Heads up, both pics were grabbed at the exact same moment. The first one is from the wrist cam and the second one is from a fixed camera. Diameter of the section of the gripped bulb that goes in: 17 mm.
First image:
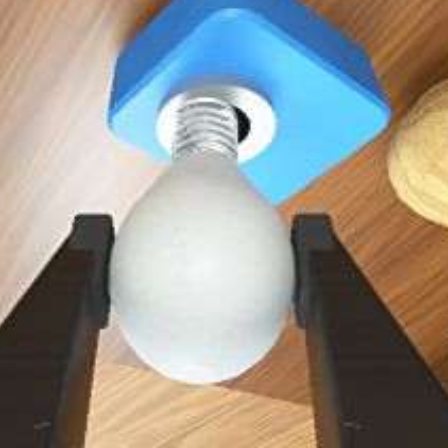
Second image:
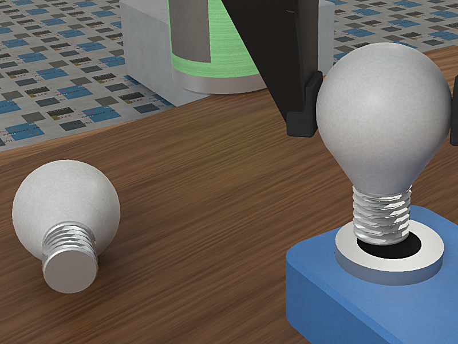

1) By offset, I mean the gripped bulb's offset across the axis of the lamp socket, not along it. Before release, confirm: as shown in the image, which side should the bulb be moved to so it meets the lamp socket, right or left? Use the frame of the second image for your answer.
Right

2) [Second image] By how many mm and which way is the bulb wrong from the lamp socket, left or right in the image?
2 mm left

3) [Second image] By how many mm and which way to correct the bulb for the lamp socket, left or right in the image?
2 mm right

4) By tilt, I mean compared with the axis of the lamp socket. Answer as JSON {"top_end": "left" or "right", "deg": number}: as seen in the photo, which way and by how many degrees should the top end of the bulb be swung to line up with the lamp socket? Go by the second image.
{"top_end": "right", "deg": 2}

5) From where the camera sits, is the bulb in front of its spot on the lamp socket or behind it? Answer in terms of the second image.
behind

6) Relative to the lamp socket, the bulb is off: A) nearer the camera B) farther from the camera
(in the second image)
B

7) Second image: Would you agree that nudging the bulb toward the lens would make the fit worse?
No
